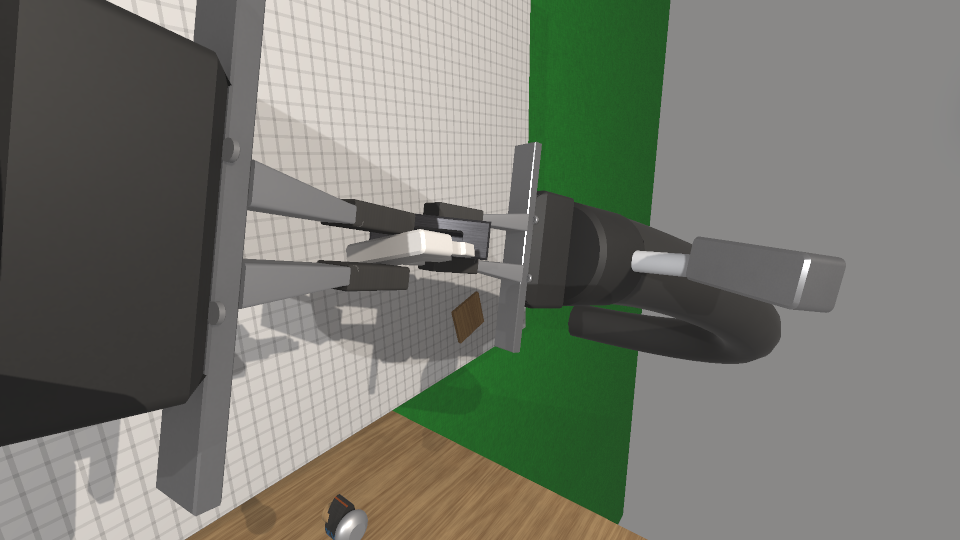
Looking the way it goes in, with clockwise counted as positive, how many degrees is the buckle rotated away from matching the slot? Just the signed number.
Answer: -13
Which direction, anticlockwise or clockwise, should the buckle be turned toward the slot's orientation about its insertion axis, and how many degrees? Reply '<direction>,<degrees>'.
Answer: clockwise,13
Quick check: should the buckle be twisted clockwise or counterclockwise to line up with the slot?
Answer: clockwise
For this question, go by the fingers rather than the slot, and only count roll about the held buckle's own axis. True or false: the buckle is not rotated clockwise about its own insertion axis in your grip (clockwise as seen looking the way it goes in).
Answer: True
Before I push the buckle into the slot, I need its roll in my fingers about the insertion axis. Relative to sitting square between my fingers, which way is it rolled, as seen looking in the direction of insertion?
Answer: Counterclockwise
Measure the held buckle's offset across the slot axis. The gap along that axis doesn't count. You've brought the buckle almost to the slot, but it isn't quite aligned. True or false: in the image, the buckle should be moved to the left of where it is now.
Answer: True
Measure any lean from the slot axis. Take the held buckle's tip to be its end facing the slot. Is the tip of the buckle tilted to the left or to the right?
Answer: The tip is tilted to the right.
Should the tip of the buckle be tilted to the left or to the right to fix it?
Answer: The tip should be tilted to the left.
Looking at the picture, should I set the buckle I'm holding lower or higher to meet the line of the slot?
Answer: higher
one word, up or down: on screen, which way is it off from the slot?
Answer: down
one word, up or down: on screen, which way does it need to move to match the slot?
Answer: up
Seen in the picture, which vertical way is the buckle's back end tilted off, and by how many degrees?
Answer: Up, 4°
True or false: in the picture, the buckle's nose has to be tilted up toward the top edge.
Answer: True
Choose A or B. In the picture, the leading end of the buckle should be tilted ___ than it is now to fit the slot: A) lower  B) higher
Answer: B
